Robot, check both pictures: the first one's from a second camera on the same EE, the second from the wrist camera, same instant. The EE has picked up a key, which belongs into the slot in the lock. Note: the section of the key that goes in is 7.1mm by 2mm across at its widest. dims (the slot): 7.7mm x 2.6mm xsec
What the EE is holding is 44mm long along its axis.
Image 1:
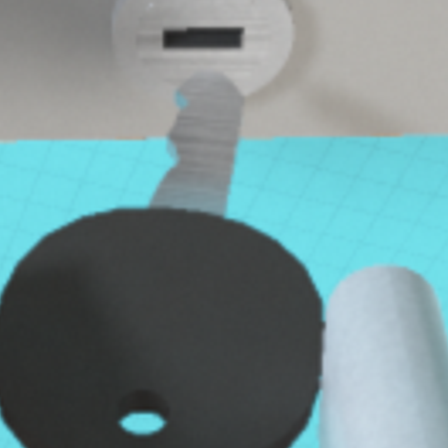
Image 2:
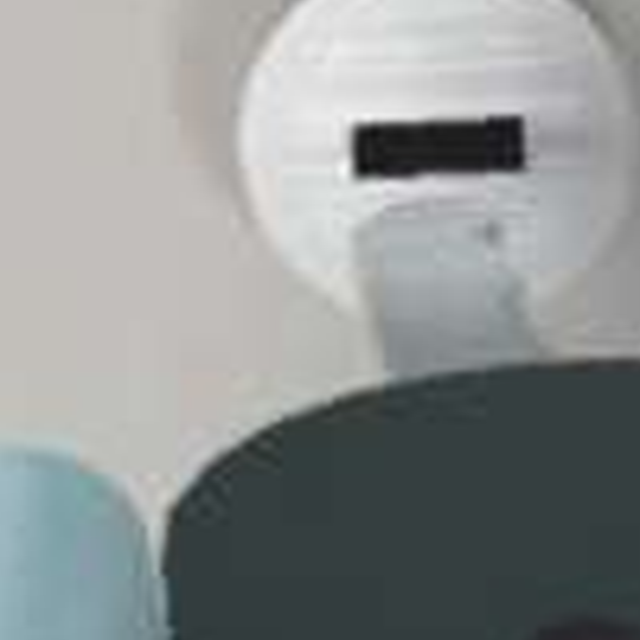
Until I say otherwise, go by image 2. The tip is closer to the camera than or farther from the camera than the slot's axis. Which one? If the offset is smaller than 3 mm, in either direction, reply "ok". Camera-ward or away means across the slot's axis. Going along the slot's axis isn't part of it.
ok
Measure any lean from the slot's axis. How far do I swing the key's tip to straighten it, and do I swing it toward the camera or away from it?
3°, toward the camera
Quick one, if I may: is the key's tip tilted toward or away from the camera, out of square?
Away
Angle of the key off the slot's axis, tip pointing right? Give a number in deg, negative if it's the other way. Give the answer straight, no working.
-10
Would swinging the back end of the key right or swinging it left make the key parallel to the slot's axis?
Left
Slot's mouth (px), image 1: [203, 38]
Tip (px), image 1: [210, 78]
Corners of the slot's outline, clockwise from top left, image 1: [163, 28], [243, 27], [242, 48], [162, 49]
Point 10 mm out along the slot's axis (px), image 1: [208, 109]
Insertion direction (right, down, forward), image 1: [-0.06, -0.70, 0.71]
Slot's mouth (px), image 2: [438, 147]
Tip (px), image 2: [423, 217]
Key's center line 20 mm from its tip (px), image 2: [497, 425]
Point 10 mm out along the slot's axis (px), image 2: [428, 244]
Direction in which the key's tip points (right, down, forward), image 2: [-0.13, -0.58, 0.81]
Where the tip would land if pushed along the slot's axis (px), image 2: [429, 157]
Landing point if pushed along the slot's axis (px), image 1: [207, 34]
